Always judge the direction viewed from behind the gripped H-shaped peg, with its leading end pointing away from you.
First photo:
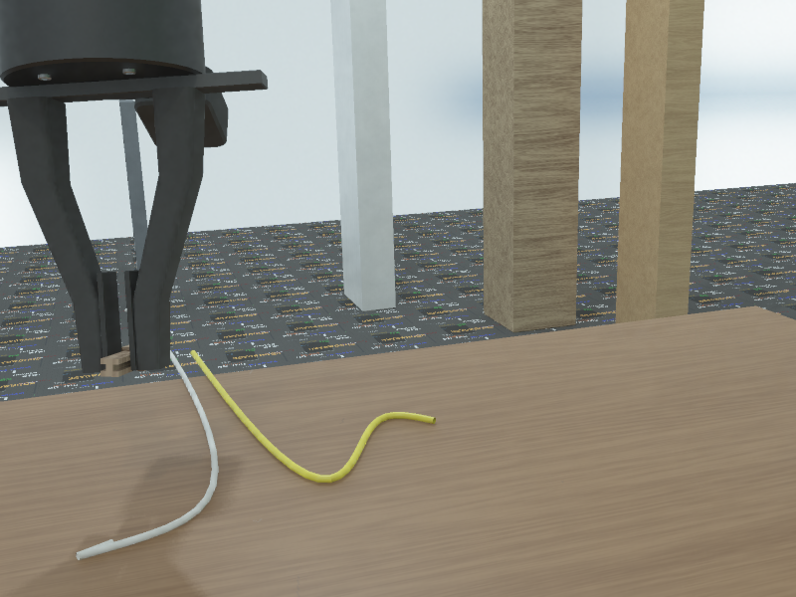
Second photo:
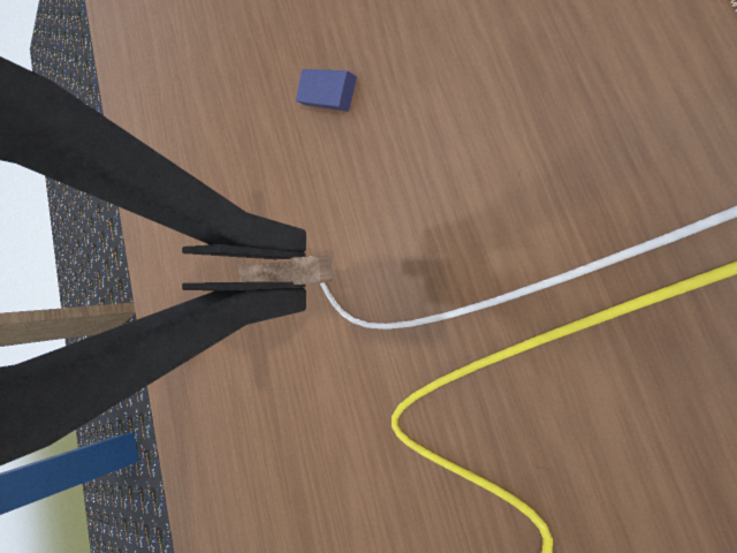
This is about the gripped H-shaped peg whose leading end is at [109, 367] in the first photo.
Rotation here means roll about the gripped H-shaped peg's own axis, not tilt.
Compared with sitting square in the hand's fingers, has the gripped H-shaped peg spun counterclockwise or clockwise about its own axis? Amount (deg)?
Counterclockwise, 4.7 degrees
